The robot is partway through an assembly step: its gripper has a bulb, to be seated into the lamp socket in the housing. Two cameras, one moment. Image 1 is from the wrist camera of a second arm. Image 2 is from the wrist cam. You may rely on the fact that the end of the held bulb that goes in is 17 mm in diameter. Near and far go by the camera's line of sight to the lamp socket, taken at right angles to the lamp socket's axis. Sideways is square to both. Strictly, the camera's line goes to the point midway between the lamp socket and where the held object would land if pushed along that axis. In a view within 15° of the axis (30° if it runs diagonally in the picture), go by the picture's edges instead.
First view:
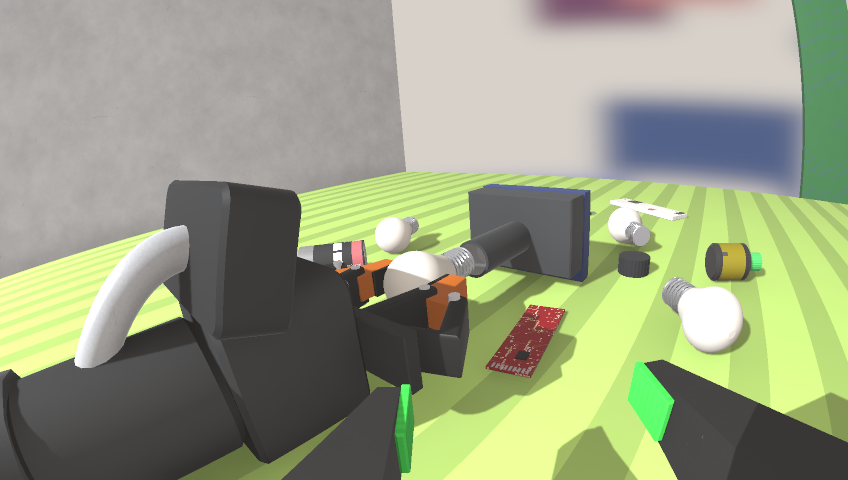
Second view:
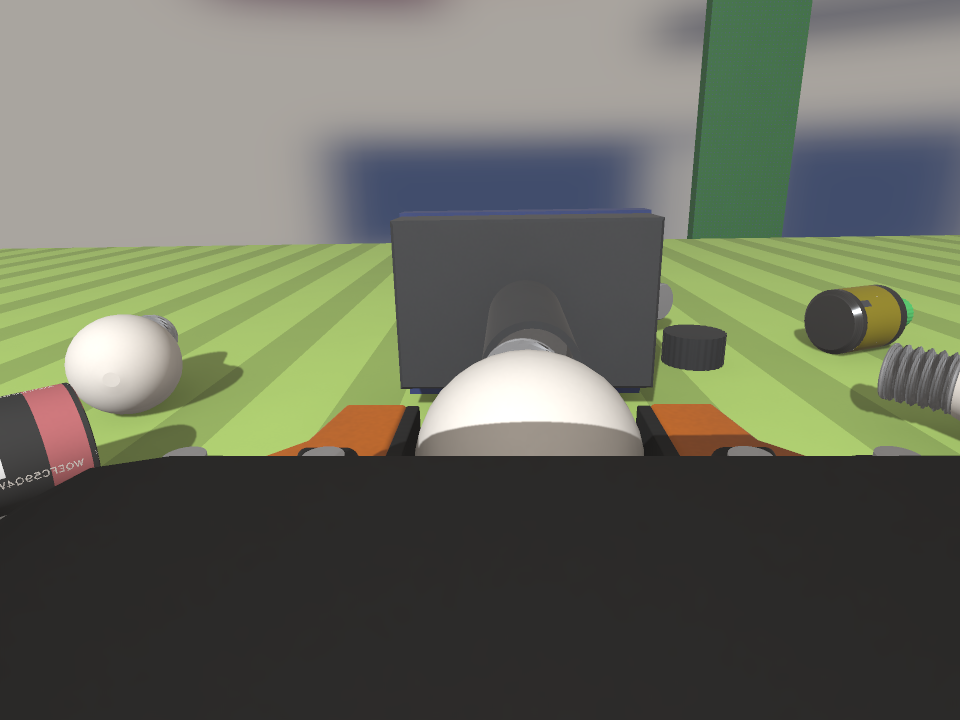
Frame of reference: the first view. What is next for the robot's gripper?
Shift the bulb 1.6 mm down in the image and 1.5 mm closer to the camera. Then push it straight in.
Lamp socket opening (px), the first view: (472, 259)
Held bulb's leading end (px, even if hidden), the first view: (462, 261)
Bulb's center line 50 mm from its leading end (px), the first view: (395, 293)
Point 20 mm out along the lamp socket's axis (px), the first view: (449, 271)
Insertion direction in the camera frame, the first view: [0.67, -0.25, 0.70]
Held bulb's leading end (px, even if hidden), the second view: (522, 377)
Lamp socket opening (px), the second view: (531, 370)
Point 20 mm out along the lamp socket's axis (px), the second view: (536, 406)
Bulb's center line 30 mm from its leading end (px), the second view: (527, 442)
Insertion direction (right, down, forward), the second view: [0.03, -0.30, 0.95]
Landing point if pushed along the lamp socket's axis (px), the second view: (521, 367)
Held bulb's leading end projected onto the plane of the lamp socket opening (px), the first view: (469, 258)
